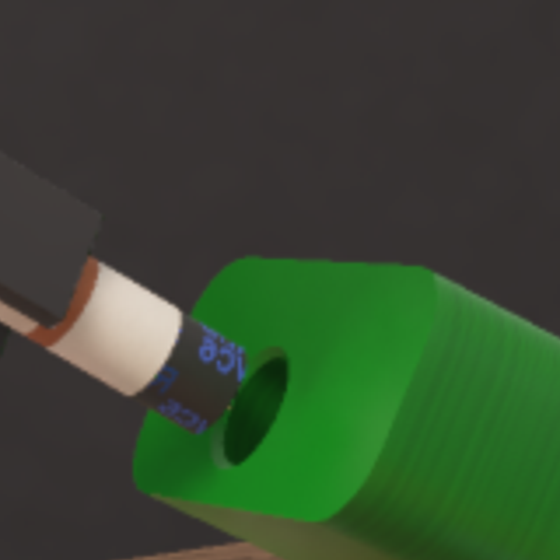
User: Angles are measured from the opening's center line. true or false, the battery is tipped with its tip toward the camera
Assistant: true
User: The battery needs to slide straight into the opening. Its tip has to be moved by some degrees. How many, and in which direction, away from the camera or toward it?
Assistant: 4 degrees, away from the camera.
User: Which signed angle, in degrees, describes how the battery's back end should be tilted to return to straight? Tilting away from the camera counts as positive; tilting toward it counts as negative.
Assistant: -4°
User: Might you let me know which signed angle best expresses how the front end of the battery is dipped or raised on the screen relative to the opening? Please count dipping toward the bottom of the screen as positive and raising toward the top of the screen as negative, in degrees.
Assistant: +4°
